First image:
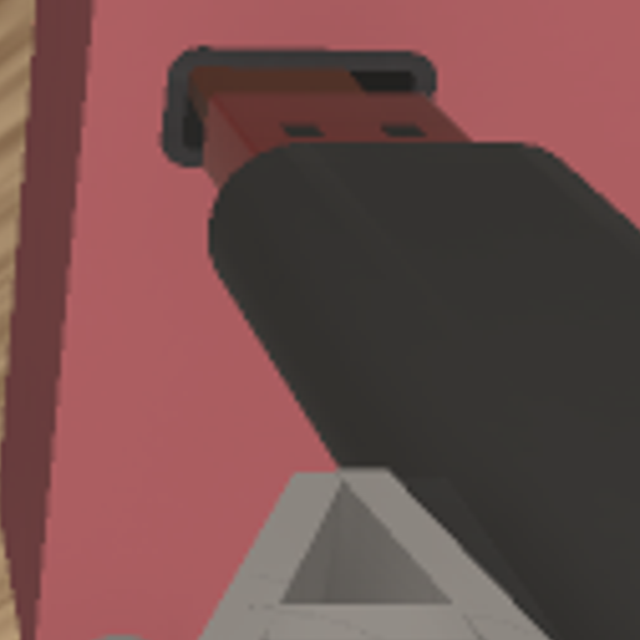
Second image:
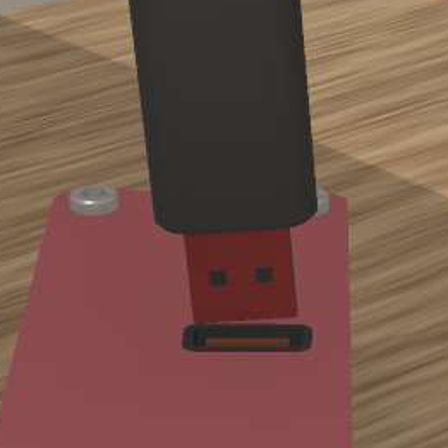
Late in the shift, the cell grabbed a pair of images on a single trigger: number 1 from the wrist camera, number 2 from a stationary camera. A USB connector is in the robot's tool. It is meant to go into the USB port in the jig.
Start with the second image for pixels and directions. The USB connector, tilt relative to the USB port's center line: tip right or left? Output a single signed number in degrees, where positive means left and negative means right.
-4

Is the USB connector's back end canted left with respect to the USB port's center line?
Yes

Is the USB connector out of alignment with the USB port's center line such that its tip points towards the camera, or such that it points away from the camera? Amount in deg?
0 degrees

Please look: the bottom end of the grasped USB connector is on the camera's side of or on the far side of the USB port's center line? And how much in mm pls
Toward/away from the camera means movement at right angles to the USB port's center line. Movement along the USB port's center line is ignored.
0.1 mm to the camera's side

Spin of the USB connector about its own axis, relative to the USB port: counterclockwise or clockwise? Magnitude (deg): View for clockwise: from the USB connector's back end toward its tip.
0 degrees

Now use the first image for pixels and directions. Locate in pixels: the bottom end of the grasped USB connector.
(312, 130)

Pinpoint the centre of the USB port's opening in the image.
(297, 110)

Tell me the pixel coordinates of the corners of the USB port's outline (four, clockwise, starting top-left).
(189, 66), (416, 71), (403, 154), (180, 148)

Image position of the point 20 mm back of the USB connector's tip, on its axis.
(452, 293)

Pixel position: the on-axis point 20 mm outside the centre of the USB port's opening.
(397, 265)

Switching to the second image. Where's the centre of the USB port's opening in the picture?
(247, 337)

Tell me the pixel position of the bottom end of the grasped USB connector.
(246, 313)

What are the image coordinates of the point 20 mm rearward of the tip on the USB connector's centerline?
(230, 151)

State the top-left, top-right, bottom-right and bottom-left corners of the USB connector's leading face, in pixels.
(195, 308), (298, 301), (298, 318), (193, 324)

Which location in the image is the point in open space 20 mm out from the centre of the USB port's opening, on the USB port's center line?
(244, 177)

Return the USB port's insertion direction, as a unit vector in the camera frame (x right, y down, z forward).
[-0.04, 0.88, 0.46]

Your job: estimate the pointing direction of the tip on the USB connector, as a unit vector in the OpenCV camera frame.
[0.03, 0.88, 0.47]

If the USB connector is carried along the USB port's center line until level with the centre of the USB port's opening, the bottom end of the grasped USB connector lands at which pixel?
(246, 338)

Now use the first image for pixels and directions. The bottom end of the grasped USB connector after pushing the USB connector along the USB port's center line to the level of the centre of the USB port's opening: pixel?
(298, 109)

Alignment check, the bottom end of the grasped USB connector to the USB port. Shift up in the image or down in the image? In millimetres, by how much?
0.1 mm down
